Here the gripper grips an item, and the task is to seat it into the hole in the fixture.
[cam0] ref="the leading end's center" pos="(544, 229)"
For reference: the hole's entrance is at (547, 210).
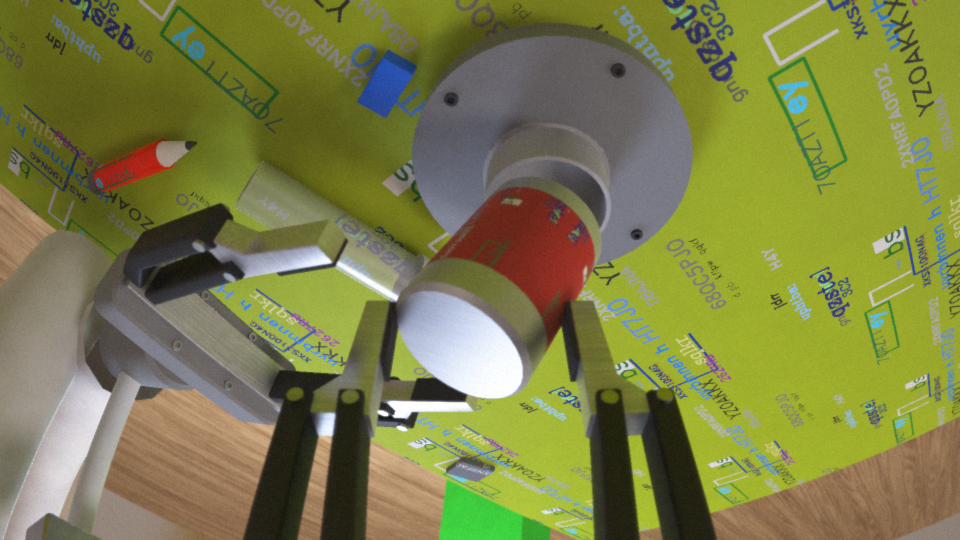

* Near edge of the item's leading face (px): (545, 180)
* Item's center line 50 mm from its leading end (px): (483, 312)
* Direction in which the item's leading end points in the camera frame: [0.47, -0.58, 0.66]
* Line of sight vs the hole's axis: 38°
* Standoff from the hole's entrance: 17.7 mm
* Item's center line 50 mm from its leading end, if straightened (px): (544, 331)
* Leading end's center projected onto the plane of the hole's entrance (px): (544, 201)
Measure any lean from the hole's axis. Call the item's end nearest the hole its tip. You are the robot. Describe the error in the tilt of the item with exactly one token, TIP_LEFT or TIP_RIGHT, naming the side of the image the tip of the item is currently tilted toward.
TIP_RIGHT
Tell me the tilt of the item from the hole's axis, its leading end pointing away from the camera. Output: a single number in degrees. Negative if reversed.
5
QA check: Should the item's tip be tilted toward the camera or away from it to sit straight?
The tip should be tilted 5° toward the camera.
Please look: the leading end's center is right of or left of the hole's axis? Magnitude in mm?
Left, 1.2 mm
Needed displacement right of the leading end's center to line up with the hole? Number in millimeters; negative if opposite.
1.2
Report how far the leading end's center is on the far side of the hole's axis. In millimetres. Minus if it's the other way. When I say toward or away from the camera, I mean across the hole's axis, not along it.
-4.6
